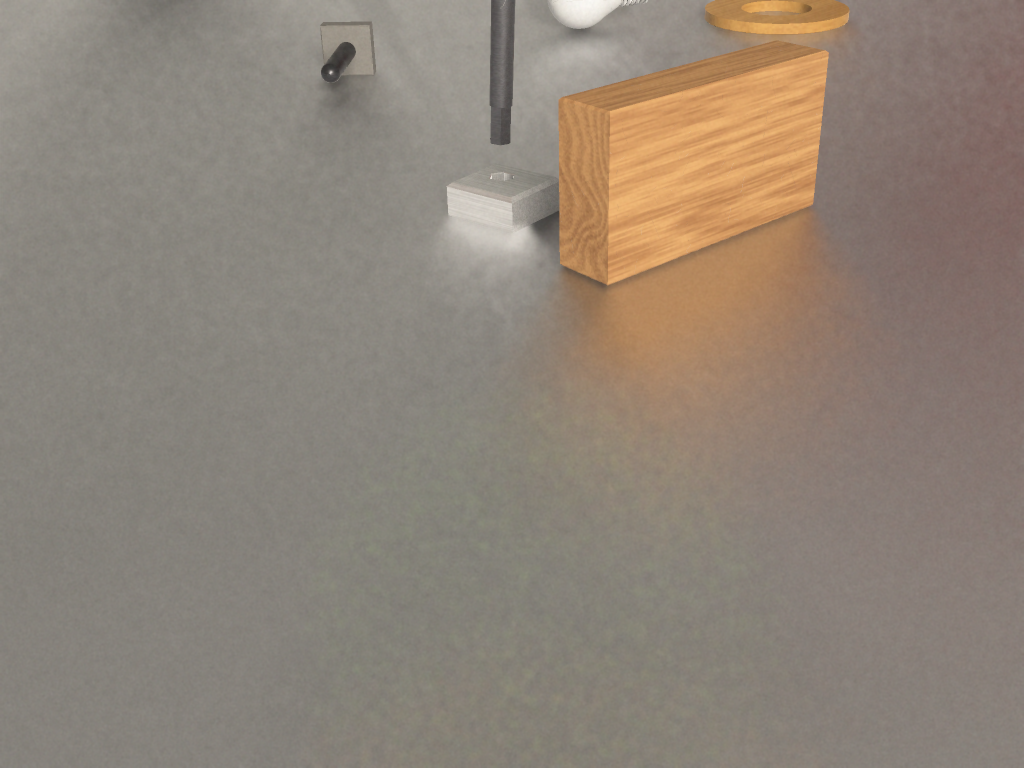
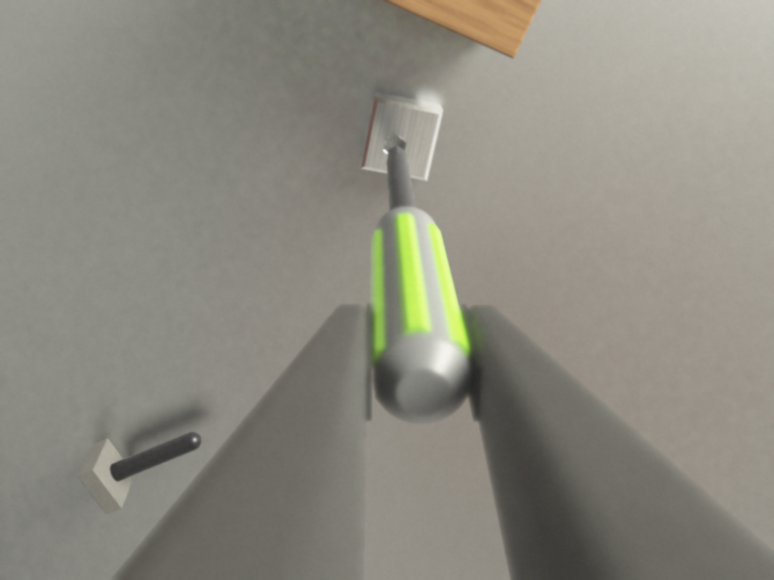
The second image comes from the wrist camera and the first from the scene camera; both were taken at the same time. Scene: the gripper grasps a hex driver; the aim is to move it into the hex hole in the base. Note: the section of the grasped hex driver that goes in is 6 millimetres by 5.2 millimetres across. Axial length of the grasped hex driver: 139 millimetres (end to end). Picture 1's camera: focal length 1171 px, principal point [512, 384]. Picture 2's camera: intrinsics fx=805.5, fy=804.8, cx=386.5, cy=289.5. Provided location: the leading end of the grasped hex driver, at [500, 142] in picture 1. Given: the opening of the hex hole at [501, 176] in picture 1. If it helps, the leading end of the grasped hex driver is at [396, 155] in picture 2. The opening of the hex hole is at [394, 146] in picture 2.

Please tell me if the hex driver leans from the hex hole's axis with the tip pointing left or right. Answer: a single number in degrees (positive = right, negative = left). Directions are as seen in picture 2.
1

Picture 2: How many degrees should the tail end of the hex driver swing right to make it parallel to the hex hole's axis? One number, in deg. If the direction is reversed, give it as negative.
1

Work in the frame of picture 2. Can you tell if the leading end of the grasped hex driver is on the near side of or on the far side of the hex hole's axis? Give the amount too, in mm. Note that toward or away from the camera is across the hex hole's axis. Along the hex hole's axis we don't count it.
0 mm

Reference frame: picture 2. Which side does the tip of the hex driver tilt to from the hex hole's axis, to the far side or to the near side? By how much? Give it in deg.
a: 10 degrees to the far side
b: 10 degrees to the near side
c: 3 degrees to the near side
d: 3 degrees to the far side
d

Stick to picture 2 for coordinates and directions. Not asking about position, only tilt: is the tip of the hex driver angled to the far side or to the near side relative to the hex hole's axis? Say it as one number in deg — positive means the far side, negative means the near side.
3

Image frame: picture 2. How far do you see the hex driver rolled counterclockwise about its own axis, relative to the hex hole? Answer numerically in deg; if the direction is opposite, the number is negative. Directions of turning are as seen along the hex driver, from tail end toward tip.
11
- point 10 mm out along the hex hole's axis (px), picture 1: [500, 139]
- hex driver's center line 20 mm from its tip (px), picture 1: [501, 65]
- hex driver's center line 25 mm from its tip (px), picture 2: [398, 176]
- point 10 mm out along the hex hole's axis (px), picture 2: [396, 155]
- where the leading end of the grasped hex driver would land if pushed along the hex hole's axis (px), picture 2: [394, 146]
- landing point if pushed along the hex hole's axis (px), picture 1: [501, 176]

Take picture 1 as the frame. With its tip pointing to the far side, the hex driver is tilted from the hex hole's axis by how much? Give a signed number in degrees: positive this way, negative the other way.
0
